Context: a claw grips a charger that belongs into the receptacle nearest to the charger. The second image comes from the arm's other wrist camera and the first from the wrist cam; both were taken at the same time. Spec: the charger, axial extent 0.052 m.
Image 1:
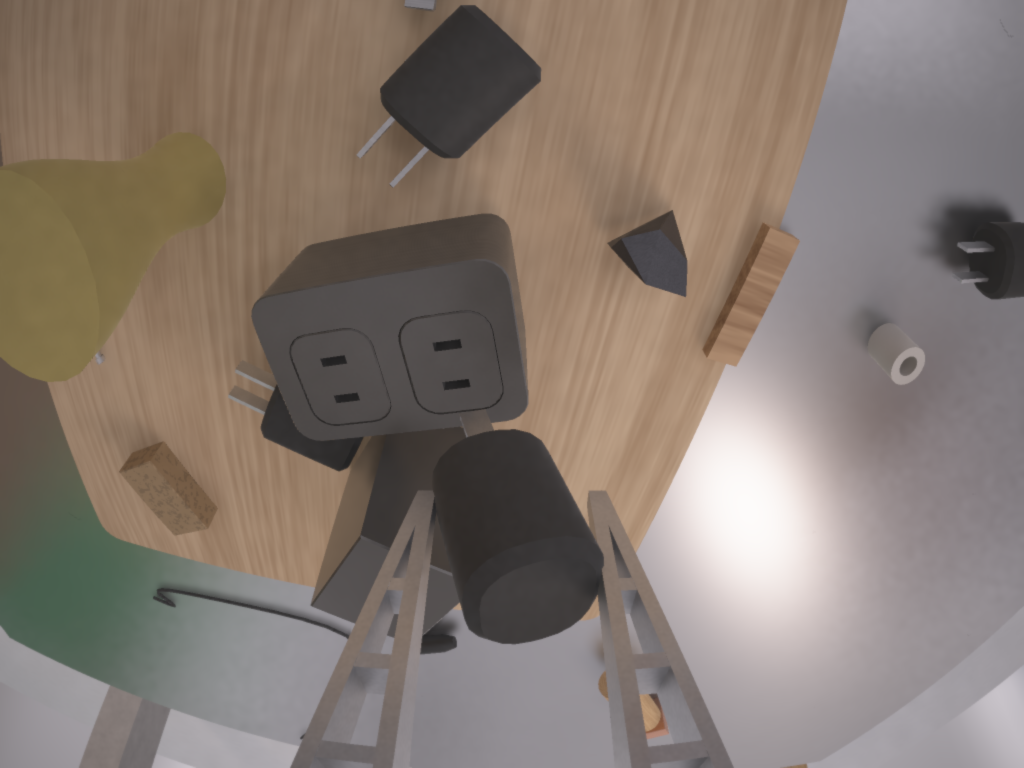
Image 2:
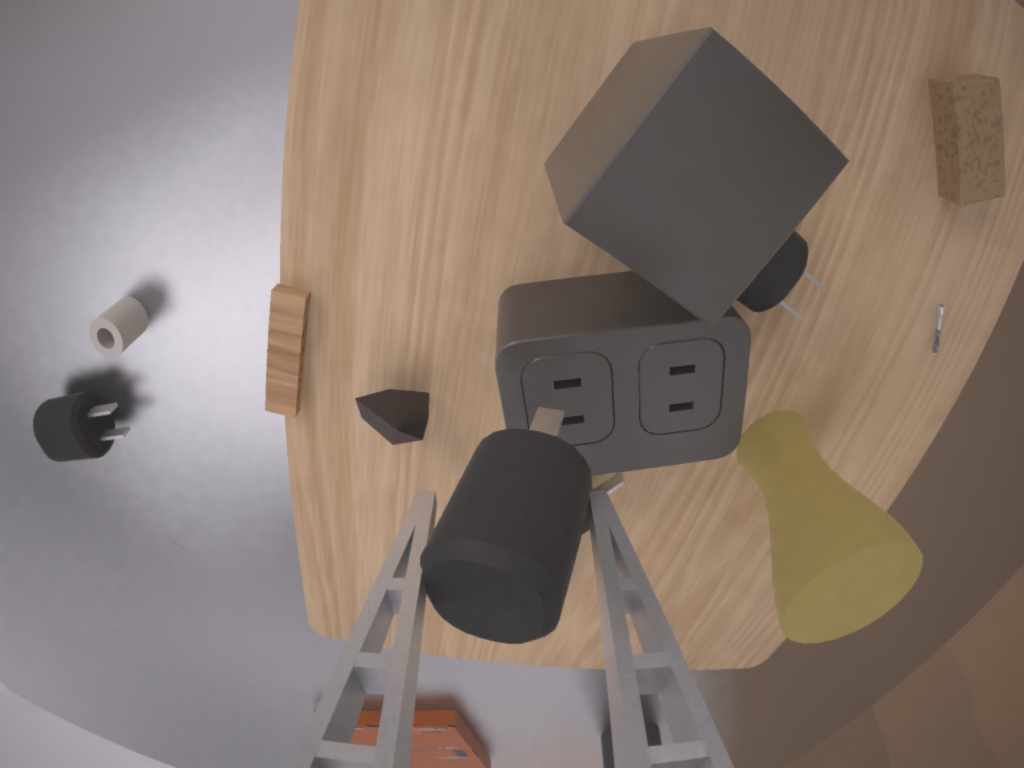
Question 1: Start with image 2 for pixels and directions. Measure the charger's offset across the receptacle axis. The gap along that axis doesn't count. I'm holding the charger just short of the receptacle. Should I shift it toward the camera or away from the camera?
I should shift it away from the camera.
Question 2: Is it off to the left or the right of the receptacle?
left
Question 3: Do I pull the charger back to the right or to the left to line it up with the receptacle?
right
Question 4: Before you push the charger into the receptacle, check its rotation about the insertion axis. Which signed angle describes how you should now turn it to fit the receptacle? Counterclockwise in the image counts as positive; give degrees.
+8°
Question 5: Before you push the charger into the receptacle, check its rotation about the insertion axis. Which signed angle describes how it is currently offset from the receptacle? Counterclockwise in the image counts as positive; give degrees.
-8°
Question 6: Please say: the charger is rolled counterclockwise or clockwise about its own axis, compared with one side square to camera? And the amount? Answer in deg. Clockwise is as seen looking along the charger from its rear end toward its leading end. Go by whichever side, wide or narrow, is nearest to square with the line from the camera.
Counterclockwise, 13°
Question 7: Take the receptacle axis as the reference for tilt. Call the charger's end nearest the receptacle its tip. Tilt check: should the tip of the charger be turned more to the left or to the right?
left
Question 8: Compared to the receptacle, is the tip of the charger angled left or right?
Right.
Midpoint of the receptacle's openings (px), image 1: (451, 365)
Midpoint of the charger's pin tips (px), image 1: (473, 433)
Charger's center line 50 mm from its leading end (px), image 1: (534, 594)
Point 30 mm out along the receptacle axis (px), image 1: (440, 434)
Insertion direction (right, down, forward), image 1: [0.00, -0.56, 0.83]
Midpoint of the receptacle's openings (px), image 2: (569, 402)
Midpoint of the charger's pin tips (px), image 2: (550, 431)
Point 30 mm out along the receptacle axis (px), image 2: (579, 472)
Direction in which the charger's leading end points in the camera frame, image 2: [0.27, -0.53, 0.80]
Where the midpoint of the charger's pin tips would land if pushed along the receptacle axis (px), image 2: (546, 384)
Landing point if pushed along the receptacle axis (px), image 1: (477, 384)
